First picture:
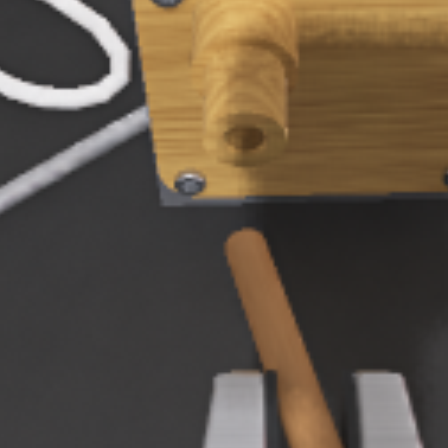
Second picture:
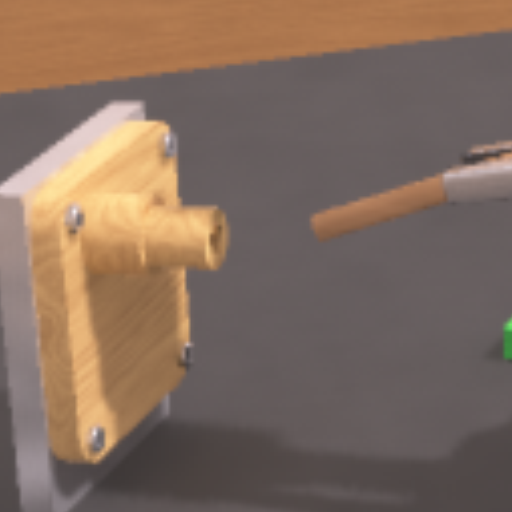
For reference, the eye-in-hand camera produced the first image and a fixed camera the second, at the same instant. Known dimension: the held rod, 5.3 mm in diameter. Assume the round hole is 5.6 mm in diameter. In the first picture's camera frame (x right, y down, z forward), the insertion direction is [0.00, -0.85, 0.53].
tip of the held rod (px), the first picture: (244, 246)
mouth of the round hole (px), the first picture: (245, 140)
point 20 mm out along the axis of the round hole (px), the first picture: (245, 255)
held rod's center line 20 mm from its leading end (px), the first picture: (280, 345)
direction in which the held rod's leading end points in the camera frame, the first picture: [-0.20, -0.63, 0.75]
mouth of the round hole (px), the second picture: (216, 239)
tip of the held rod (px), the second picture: (316, 228)
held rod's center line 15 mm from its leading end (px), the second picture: (390, 205)
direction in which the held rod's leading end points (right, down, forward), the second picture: [-0.88, 0.30, 0.36]
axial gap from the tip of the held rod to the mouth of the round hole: 20.8 mm
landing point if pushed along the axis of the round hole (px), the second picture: (214, 223)
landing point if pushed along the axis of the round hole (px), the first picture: (244, 125)
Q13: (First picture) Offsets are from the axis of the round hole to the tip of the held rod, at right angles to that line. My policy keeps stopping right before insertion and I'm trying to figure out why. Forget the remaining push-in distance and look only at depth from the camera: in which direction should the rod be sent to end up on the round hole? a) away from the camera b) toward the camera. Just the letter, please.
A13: a
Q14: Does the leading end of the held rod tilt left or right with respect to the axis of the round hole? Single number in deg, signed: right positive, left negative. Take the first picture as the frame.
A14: -11.7
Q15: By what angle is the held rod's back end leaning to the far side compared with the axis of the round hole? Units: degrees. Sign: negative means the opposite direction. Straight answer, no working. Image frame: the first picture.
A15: -17.6
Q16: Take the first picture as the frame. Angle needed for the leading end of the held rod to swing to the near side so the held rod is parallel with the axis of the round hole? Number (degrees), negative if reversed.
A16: 17.6
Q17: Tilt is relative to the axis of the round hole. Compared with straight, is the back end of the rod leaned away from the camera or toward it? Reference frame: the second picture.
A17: Away from the camera
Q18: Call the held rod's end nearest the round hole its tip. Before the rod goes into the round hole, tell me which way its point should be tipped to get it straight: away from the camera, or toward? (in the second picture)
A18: Away
